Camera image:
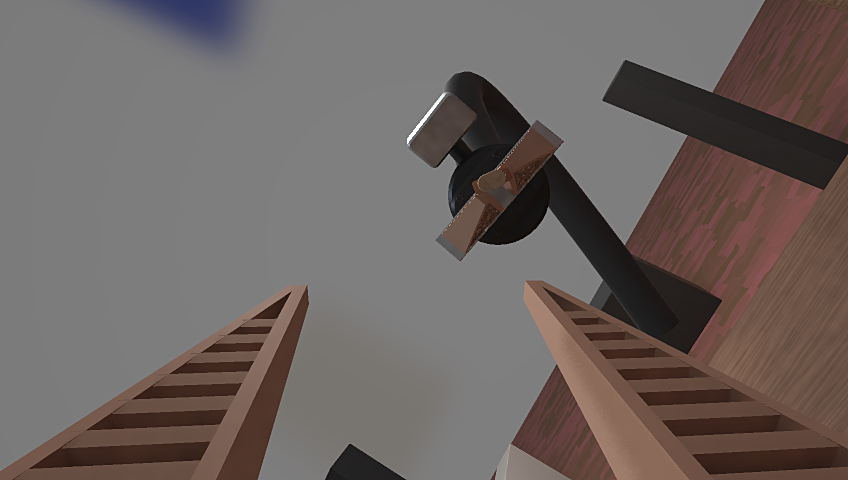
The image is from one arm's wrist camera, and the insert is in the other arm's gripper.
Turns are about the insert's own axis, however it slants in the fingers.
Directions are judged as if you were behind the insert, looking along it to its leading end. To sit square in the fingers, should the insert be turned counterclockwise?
no

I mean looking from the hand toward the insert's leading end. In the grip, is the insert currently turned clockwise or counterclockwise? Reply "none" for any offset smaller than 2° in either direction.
counterclockwise

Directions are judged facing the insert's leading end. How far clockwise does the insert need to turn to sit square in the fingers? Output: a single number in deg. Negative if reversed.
-27
